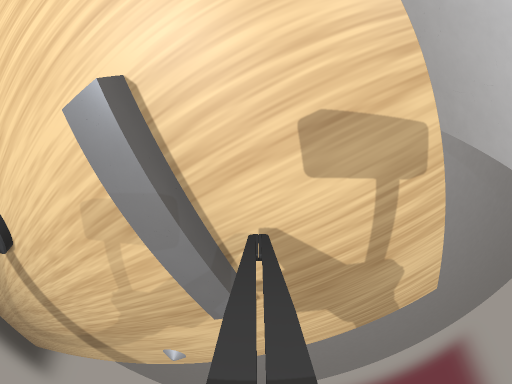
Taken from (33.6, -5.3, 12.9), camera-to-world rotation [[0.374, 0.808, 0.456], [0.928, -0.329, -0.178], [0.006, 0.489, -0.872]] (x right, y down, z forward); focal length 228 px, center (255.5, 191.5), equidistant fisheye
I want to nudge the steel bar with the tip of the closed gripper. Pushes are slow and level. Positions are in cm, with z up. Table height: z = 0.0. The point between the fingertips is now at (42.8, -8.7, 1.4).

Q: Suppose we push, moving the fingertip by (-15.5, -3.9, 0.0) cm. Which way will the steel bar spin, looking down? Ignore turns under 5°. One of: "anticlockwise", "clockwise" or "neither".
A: neither
